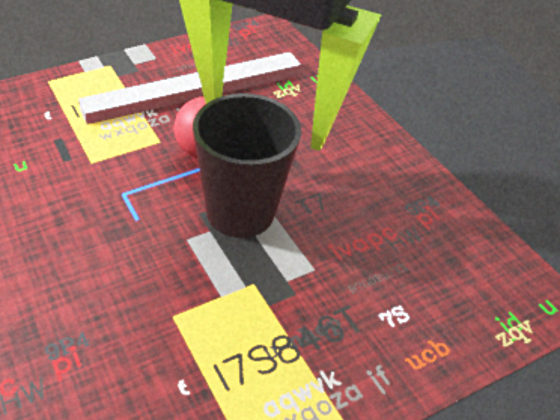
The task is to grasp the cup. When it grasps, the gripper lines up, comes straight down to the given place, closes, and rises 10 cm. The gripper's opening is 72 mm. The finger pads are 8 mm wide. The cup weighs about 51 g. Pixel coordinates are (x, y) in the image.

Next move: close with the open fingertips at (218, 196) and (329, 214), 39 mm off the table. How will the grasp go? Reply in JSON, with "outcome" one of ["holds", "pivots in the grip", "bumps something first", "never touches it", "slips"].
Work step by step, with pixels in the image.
Way in: a finger hits the cup at (210, 153).
Answer: {"outcome": "bumps something first"}
